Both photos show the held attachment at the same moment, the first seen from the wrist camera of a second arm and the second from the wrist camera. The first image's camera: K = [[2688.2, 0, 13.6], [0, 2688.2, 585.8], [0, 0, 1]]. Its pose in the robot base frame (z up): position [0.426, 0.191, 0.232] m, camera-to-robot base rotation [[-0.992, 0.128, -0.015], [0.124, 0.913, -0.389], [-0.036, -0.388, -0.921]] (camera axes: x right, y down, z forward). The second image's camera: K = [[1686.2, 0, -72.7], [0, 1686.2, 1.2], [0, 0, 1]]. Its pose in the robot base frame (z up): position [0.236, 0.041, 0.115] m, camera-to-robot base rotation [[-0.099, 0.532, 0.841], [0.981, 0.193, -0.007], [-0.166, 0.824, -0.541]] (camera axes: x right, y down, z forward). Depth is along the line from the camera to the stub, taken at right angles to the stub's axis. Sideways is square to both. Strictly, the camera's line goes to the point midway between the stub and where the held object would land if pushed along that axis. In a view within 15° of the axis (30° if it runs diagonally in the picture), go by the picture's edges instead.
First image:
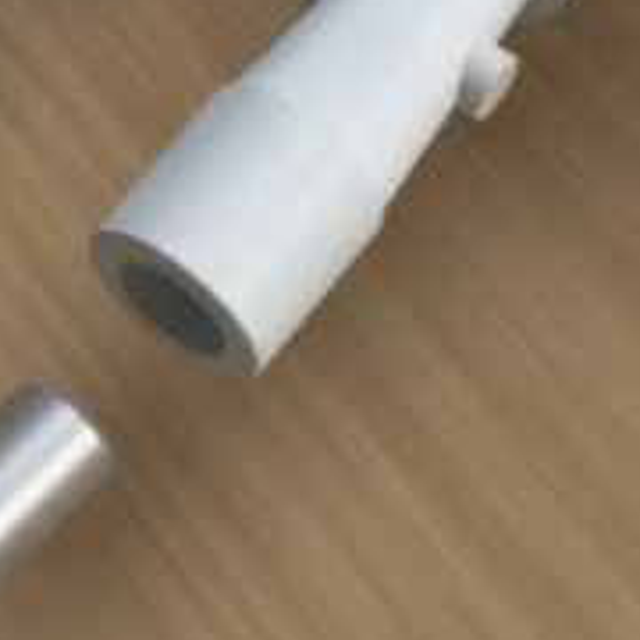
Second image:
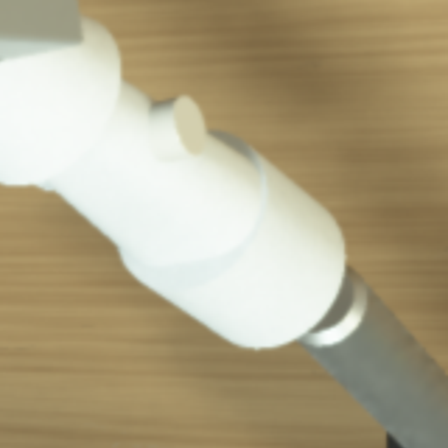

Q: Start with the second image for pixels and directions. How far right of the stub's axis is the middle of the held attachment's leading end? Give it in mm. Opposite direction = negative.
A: -2
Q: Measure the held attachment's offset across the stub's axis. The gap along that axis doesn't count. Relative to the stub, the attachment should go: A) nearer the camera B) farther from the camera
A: B
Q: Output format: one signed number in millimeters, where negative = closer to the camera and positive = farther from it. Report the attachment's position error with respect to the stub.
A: -1
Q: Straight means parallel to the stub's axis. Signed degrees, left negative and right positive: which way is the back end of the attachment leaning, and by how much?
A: -6°
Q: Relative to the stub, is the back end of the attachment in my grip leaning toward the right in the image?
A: No
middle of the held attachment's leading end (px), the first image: (171, 309)
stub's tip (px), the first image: (73, 422)
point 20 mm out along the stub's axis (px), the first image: (233, 268)
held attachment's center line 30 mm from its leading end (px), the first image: (381, 59)
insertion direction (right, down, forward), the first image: [-0.69, 0.68, -0.26]
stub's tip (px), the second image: (319, 298)
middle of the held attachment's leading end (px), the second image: (271, 270)
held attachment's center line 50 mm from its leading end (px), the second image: (6, 71)
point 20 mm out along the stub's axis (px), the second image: (247, 222)
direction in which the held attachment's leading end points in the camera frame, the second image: [0.62, 0.47, 0.63]
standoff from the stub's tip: 13 mm
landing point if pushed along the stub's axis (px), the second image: (315, 316)
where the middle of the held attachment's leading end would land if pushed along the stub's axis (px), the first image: (69, 407)
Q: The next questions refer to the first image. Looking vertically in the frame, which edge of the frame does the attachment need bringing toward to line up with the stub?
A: The bottom edge
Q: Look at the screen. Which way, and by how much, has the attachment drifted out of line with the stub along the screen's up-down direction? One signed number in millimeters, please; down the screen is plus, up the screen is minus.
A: -1 mm
